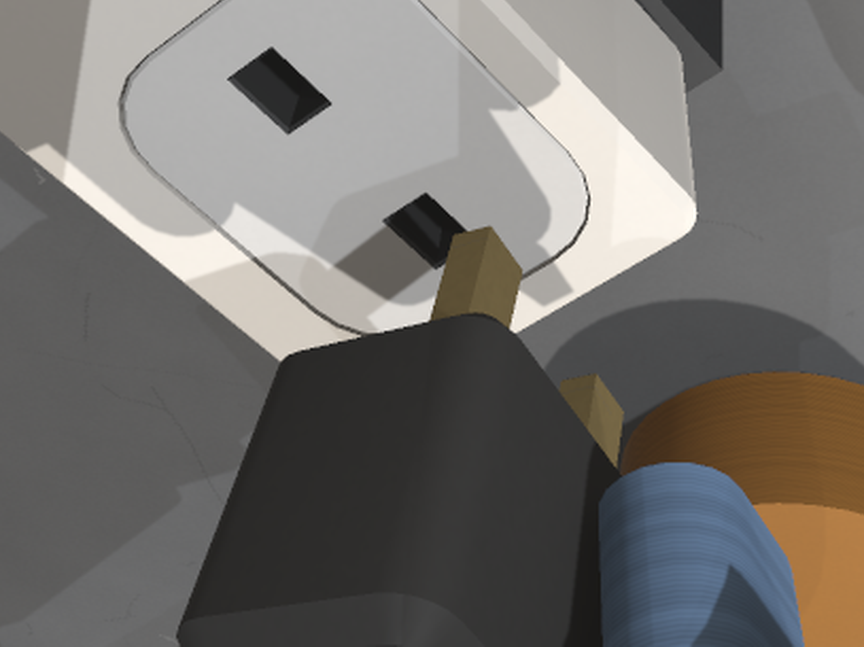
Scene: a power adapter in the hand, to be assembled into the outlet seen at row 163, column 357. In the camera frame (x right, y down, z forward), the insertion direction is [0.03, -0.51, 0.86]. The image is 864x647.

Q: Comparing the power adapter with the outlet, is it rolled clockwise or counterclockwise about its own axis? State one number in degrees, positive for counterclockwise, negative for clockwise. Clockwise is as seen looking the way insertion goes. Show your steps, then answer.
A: Across its tip, its midline runs from [525, 327] to [561, 319]
Matched to the outlet, that would run from [528, 329] to [559, 316]
So it's rolled about 12° clockwise
Answer: -12

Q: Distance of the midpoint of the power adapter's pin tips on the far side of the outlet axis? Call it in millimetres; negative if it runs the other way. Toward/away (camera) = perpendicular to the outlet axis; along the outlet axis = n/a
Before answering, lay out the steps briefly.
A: Tip at [543, 323], outlet at [357, 163]
Gap along the axis ≈ 9.7 mm
Pushed straight in, it lands at [546, 256]
Its miss has a component of 67.9 px farther from the camera
Scale that way ≈ 7.66 px/mm
Offset = 67.9 / 7.66 = 8.9 mm
Answer: 8.9

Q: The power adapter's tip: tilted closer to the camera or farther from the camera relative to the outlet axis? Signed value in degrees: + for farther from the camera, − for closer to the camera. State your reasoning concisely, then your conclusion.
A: If it were straight, the power adapter would be seen about 44° from end-on
It's seen about 51° from end-on
Its rear end leans 51 - 44 = 7° farther from the camera, so its tip points closer to the camera
Answer: -7

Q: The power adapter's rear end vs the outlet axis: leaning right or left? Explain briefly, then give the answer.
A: Tip at [543, 323]
30 mm back along its center line: [484, 616]
If it were straight, that would be at [531, 595]
The difference has a component of 41.0 px left
At about 12.57 px/mm, that's 41.0 / 12.57 = 3.3 mm
Its rear end leans asin(3.3 / 30) = 6° that way, so its tip points right
Answer: Left

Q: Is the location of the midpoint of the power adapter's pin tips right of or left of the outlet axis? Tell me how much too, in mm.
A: Right, 20.2 mm

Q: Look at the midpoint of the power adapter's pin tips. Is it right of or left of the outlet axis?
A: Right
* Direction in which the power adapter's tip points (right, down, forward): [0.15, -0.60, 0.78]
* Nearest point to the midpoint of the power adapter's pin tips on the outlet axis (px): [342, 227]
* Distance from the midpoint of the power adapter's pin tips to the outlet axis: 22.1 mm
